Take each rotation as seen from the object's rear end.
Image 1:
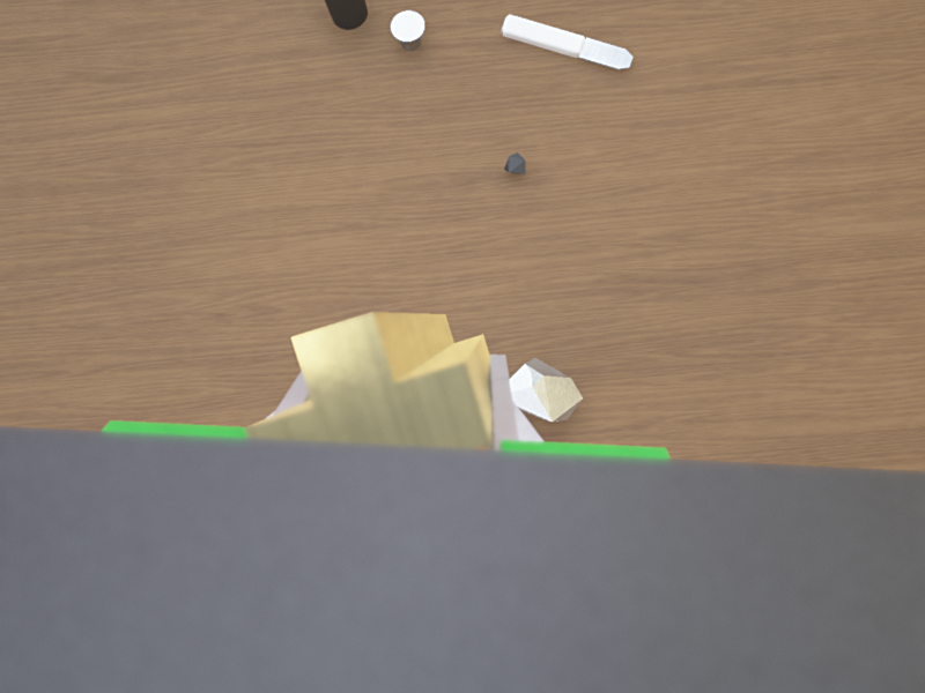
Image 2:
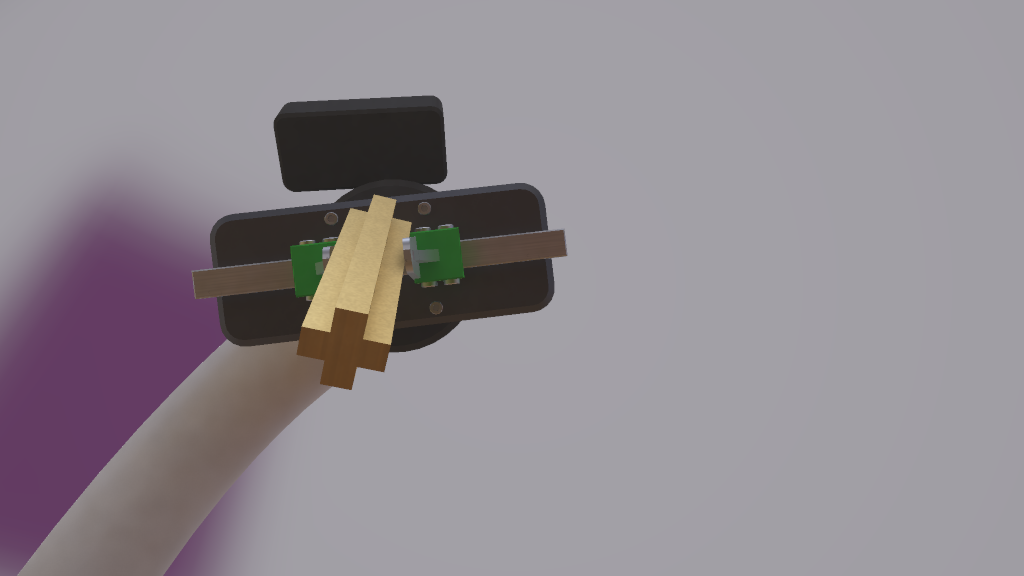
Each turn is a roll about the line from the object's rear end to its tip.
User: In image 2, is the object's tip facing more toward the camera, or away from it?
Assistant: toward
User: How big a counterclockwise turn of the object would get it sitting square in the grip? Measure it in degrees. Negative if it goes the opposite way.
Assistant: -20
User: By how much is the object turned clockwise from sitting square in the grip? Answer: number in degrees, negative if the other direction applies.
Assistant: -20
